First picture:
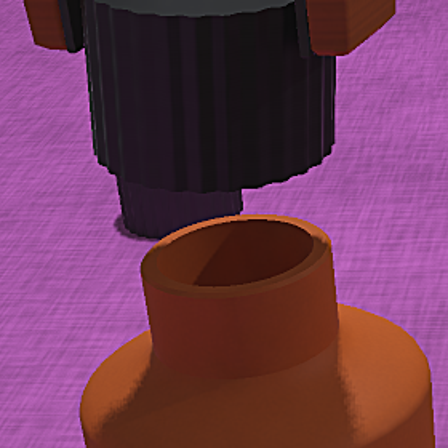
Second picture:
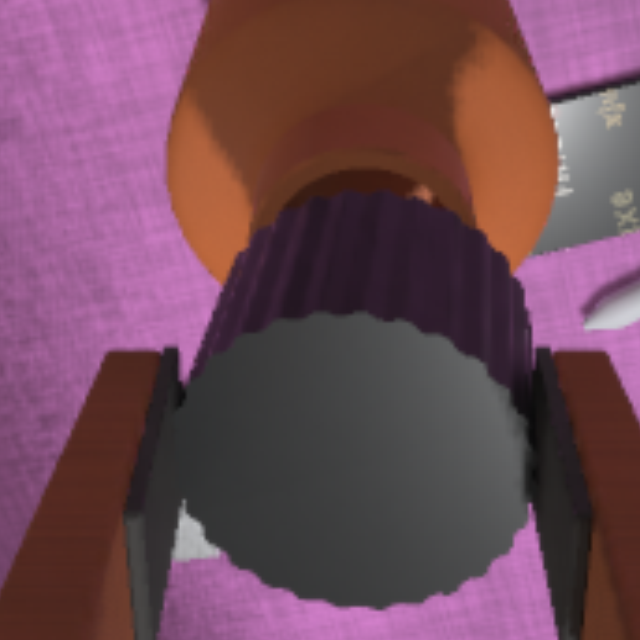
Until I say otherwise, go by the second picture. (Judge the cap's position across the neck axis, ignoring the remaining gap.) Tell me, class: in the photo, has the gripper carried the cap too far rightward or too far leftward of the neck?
It has carried it too far rightward.
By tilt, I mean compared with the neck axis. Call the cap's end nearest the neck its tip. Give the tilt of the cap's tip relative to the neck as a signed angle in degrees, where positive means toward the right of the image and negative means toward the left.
+6.1°
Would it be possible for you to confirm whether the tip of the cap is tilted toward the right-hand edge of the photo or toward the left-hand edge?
It is tilted toward the right-hand edge.
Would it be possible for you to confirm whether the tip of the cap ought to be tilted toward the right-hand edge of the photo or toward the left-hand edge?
It ought to be tilted toward the left-hand edge.
